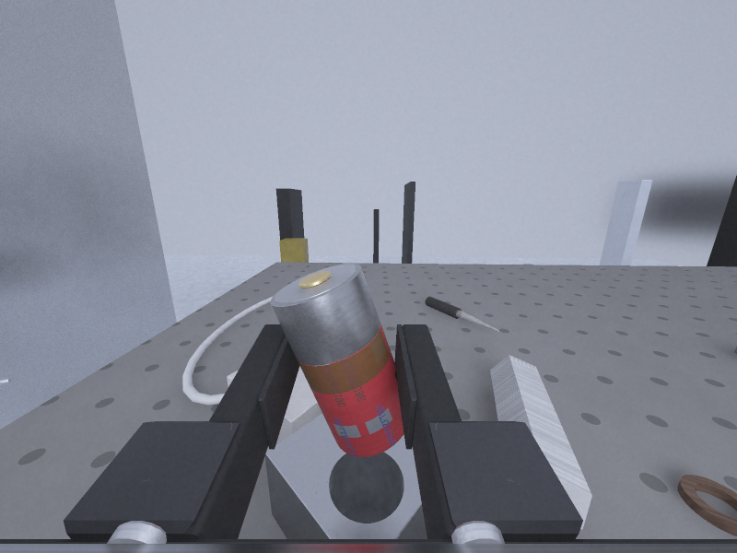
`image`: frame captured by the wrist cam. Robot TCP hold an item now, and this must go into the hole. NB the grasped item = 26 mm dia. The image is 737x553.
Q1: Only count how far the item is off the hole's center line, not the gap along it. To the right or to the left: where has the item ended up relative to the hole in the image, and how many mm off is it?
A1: To the right, 1.9 mm
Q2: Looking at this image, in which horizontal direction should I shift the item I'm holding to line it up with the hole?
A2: To the left.
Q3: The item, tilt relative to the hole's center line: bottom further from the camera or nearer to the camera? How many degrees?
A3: Further, 3 degrees
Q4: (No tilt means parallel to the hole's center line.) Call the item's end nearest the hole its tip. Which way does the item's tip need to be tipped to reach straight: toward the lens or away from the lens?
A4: Toward the lens, by 3°.
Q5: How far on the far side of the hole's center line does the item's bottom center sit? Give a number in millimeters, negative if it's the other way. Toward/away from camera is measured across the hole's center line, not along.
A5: -5.5
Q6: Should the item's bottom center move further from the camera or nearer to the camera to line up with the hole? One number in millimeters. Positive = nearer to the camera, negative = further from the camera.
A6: -5.5
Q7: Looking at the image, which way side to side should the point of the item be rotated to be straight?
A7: Left
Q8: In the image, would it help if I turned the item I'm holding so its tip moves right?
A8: No
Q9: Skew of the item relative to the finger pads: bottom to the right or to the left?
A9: Right
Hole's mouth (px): [366, 480]
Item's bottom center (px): [372, 419]
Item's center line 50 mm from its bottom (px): [315, 281]
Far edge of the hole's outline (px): [366, 447]
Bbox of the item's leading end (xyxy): [334, 389, 411, 457]
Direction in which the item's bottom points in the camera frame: [0.32, 0.91, 0.28]
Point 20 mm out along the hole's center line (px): [366, 437]
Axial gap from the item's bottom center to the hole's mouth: 33.1 mm
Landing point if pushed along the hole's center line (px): [371, 495]
